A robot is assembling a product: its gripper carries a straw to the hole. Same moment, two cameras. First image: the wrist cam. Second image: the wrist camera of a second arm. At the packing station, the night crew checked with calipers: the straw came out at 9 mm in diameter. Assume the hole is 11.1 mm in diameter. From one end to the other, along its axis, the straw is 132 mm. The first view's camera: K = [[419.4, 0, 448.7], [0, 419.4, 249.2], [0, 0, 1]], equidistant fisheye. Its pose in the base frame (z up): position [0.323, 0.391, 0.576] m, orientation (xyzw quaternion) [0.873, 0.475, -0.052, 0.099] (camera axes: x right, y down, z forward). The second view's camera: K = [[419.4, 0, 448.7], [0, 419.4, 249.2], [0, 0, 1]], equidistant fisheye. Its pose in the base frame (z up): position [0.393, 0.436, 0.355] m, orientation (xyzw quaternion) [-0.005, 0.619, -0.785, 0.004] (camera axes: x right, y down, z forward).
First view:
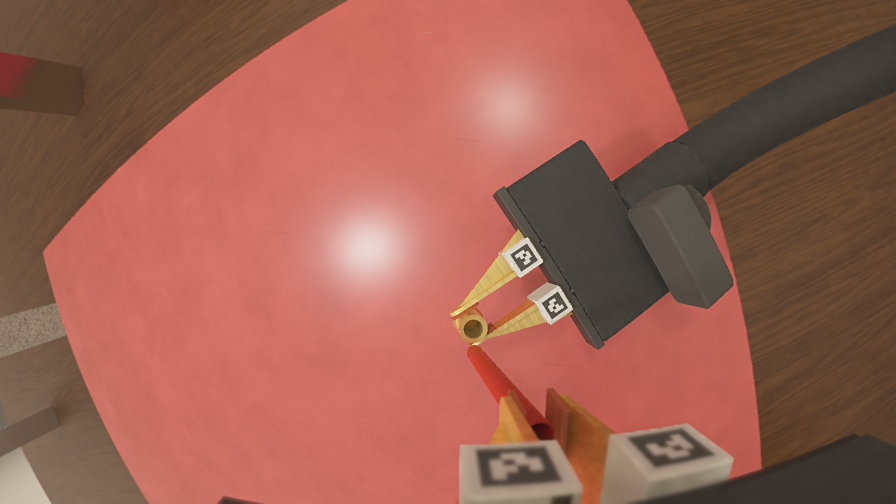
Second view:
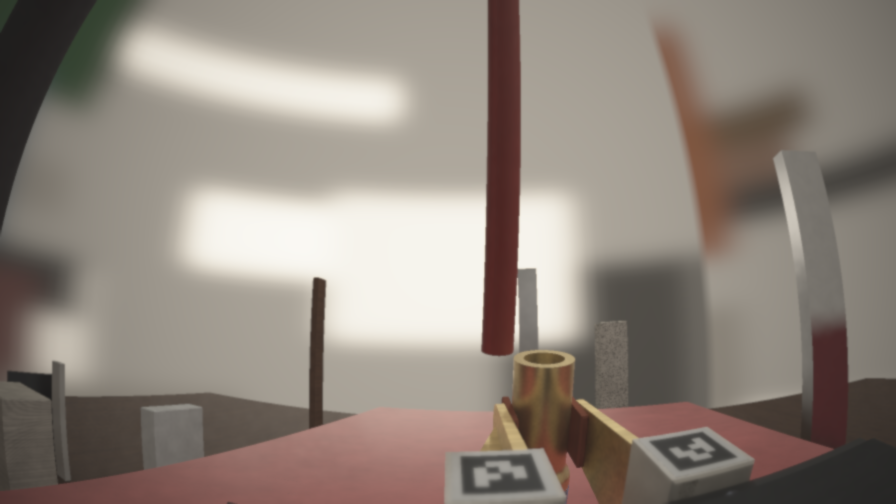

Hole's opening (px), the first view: (473, 329)
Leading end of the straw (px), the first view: (474, 352)
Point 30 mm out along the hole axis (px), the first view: (479, 339)
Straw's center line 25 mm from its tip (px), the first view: (481, 361)
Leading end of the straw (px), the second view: (497, 350)
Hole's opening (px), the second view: (544, 358)
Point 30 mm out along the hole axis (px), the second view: (547, 243)
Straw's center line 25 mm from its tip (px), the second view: (501, 260)
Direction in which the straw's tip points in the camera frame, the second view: [-0.02, 1.00, 0.09]
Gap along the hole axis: 0.4 mm
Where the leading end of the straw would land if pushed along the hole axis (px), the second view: (497, 352)
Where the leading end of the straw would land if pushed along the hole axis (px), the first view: (474, 352)
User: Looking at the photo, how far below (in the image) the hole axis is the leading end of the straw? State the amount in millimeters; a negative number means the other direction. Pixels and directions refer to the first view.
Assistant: +13.6
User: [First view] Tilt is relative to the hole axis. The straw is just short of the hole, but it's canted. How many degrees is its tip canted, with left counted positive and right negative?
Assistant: +2°
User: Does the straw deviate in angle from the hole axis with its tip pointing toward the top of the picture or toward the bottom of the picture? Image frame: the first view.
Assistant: Down
